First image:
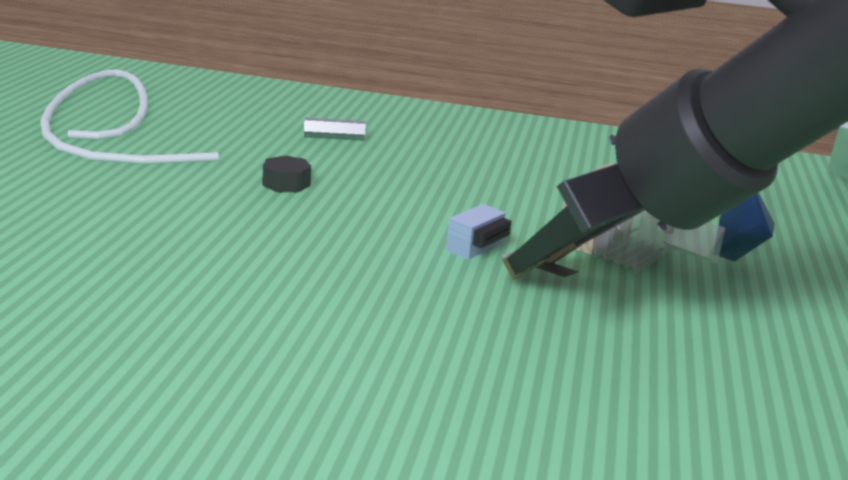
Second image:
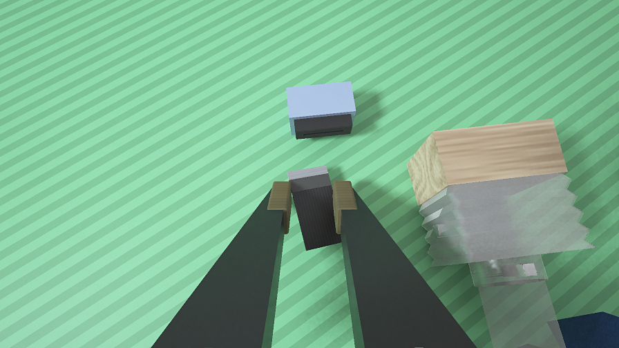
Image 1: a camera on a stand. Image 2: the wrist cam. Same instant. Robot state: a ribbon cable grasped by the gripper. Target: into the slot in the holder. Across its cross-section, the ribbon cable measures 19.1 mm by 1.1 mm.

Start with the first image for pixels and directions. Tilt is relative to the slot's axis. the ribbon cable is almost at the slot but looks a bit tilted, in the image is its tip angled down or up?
its tip is angled down.
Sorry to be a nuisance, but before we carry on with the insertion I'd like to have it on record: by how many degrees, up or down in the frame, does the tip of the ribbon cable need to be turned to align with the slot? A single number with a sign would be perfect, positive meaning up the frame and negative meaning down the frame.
+3°
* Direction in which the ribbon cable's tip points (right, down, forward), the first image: [-0.84, -0.29, 0.45]
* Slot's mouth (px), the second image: (323, 133)
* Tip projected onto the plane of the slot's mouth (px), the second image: (303, 137)
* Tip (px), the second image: (306, 169)
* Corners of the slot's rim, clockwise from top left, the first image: (486, 238), (507, 228), (507, 231), (486, 241)
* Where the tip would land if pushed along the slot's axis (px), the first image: (486, 243)
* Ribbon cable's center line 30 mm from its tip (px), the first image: (560, 270)
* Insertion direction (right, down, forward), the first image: [-0.76, -0.33, 0.56]
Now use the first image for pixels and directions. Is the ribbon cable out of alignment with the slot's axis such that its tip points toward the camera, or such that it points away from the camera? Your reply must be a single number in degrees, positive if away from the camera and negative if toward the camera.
-7
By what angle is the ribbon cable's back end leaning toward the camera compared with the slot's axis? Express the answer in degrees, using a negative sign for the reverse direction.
-7
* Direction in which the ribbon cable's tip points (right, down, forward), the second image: [-0.25, -0.93, 0.29]
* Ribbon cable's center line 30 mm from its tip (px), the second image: (323, 231)
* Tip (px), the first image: (510, 253)
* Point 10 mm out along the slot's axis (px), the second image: (326, 152)
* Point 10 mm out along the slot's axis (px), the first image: (511, 240)
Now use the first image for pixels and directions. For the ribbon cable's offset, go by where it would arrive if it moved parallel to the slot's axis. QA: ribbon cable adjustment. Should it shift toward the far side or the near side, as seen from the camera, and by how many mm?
Far side, 7.7 mm
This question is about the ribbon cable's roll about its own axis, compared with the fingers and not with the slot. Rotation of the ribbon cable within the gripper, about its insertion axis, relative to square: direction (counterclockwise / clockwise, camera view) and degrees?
clockwise, 13°
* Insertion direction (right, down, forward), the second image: [-0.11, -0.95, 0.30]
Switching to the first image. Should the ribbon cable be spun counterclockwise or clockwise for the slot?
Counterclockwise
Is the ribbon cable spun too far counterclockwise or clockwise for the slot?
Clockwise
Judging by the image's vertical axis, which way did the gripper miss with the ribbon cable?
Down
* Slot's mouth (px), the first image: (497, 234)
